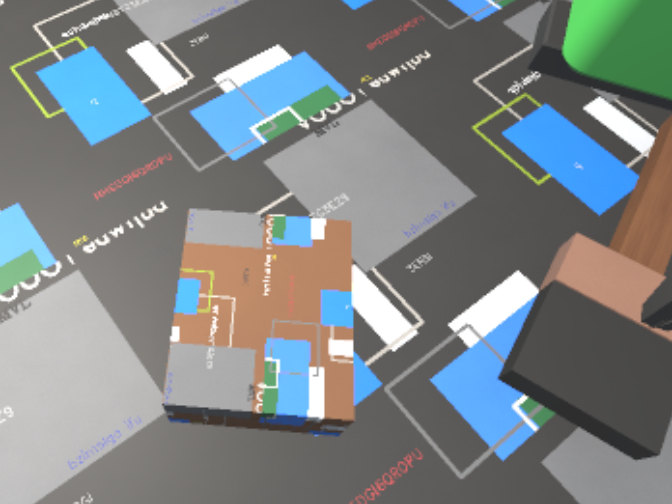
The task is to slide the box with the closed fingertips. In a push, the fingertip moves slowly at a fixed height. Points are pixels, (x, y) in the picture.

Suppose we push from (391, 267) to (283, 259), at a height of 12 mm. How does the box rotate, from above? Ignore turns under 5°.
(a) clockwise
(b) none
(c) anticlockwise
c
